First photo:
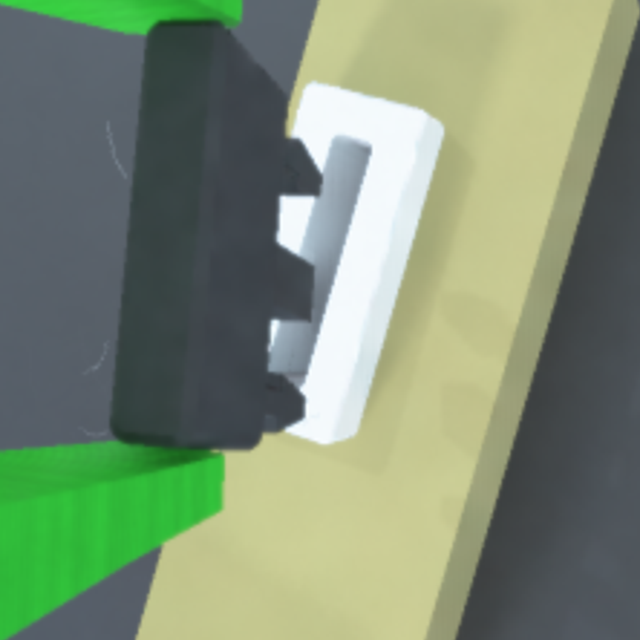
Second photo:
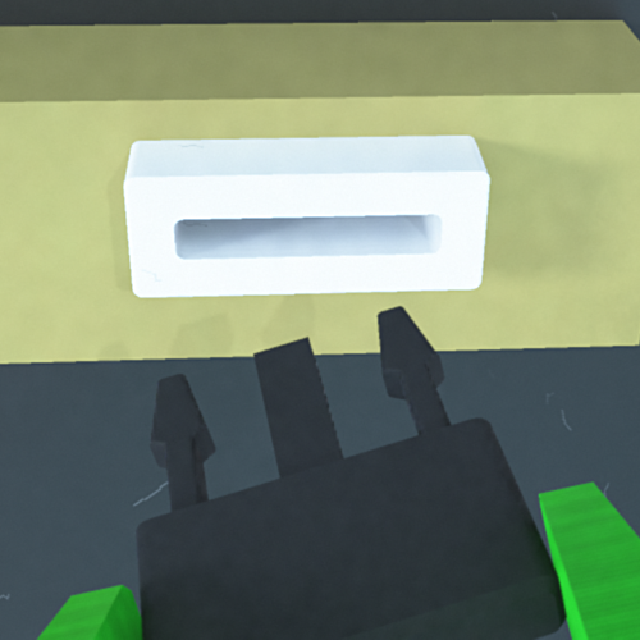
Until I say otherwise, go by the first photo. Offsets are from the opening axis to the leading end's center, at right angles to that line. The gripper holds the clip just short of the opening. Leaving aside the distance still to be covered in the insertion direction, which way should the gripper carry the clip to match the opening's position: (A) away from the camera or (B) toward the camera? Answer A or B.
A

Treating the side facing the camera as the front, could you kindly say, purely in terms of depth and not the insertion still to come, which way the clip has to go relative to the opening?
Toward the back

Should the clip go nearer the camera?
No

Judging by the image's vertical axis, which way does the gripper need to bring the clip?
Up

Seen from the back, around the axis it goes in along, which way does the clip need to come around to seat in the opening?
Clockwise

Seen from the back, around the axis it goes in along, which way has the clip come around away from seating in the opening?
Counterclockwise

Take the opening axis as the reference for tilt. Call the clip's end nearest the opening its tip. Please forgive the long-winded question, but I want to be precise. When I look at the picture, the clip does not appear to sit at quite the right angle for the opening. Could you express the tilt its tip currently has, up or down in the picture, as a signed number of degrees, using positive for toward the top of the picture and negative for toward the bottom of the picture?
-6°

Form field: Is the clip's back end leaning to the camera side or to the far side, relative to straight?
The back end leans 4° to the camera side.

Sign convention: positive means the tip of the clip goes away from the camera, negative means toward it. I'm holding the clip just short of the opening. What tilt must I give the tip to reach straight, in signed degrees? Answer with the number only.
-4
